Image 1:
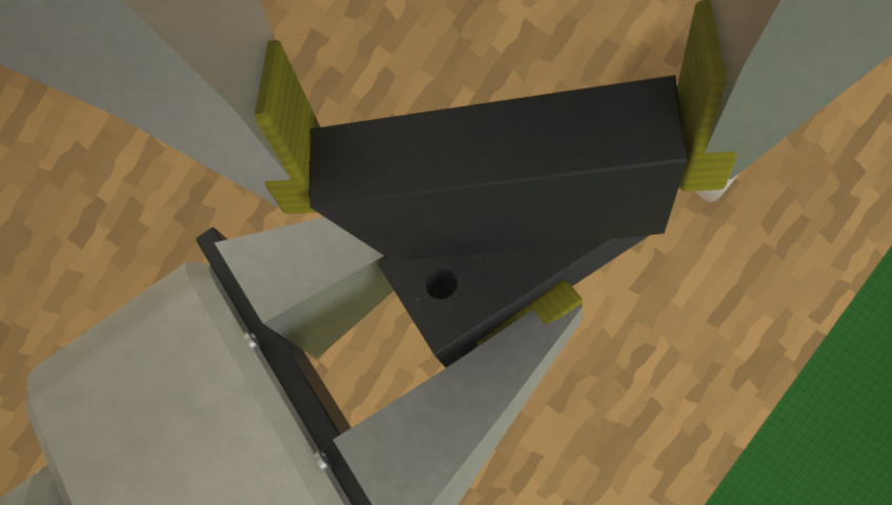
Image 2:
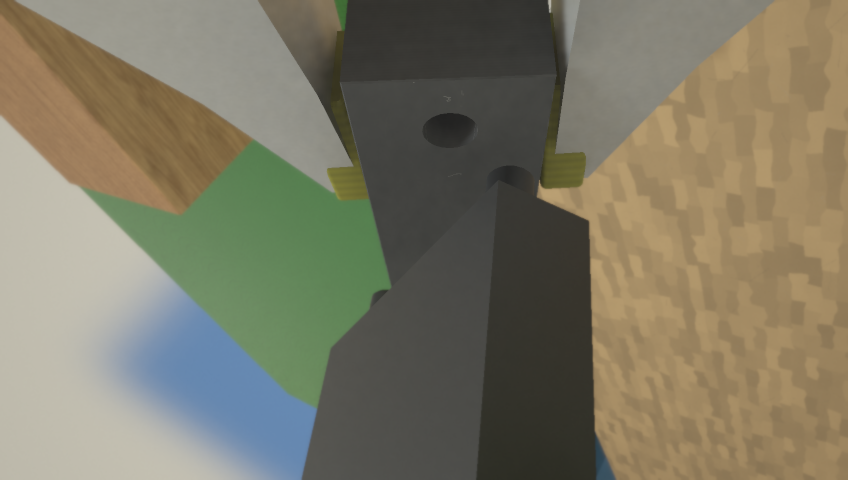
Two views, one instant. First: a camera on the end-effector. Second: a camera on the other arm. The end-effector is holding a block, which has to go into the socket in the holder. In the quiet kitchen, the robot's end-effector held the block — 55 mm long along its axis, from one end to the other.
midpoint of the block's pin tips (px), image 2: [441, 246]
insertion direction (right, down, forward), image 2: [0.01, -0.88, 0.48]
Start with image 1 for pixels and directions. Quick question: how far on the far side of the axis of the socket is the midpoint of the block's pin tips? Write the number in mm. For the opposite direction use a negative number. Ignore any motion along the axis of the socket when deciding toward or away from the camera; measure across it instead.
-1.0
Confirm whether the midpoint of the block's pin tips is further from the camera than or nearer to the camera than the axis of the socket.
nearer
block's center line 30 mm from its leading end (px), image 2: [418, 420]
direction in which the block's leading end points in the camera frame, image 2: [0.12, -0.81, 0.57]
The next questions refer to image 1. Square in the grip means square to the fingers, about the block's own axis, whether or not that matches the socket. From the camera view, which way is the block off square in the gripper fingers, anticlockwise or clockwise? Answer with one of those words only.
anticlockwise
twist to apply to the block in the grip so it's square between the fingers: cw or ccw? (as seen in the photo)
cw
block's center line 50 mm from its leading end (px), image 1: [489, 154]
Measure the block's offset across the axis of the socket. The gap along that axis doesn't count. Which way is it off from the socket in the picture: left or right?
Right
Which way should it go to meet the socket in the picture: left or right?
Left
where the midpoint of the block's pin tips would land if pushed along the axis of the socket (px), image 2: [441, 216]
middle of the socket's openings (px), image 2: [453, 209]
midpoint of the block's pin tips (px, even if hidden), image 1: [525, 228]
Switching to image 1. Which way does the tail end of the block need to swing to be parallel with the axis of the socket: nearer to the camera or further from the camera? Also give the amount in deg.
further, 8°
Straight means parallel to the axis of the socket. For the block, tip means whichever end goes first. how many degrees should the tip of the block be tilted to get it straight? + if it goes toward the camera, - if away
+8°
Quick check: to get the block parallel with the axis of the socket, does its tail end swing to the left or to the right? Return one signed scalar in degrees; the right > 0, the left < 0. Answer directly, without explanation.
4
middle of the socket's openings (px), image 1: [513, 236]
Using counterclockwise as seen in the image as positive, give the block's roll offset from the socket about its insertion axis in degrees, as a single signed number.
-30
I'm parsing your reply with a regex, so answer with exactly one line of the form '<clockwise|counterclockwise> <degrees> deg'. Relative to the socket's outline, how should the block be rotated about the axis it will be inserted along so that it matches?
counterclockwise 30 deg
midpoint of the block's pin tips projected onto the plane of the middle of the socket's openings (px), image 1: [527, 237]
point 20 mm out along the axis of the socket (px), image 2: [454, 320]
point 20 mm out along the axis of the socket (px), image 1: [505, 201]
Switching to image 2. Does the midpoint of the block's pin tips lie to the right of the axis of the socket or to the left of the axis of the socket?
left
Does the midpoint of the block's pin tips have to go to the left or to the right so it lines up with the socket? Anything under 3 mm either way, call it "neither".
neither
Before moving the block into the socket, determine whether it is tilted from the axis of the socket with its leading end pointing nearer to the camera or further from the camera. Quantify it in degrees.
further, 7°
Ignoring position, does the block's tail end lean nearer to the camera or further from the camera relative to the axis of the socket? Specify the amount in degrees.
nearer, 7°
